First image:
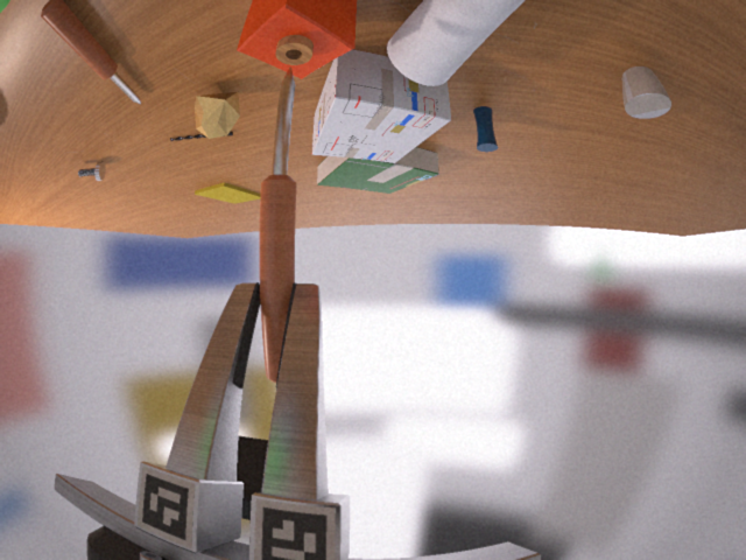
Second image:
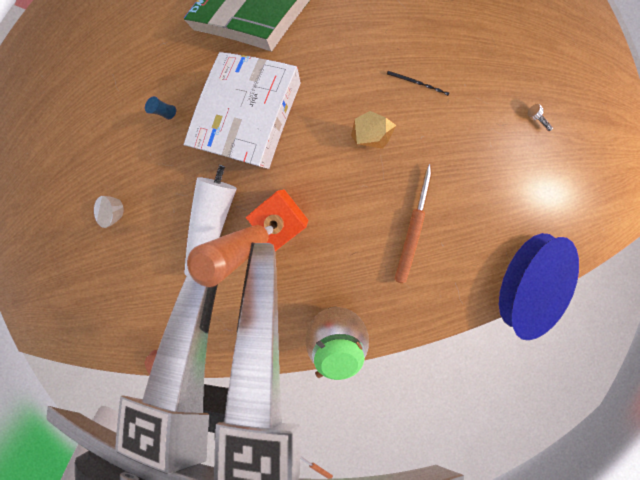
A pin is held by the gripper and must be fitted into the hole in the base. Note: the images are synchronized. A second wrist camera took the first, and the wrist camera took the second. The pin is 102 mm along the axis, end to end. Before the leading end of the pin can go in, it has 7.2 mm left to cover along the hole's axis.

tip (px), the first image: (290, 67)
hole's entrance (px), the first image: (293, 54)
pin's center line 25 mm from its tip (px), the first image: (282, 134)
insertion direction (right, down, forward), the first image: [0.00, -1.00, -0.04]
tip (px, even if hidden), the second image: (271, 228)
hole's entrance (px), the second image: (273, 224)
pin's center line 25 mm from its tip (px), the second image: (263, 232)
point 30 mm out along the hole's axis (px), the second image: (263, 234)
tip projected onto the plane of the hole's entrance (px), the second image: (273, 226)
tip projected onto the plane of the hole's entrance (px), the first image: (292, 52)
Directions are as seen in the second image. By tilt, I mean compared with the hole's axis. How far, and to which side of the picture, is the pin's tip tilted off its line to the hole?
2° to the left
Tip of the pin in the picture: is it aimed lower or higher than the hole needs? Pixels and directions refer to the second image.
lower
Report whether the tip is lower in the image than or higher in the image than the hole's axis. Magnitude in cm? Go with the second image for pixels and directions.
0.13 cm lower
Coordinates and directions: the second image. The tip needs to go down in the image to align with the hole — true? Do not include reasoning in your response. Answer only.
no
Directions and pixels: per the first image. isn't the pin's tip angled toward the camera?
yes
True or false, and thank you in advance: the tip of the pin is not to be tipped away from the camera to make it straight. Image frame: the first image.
False
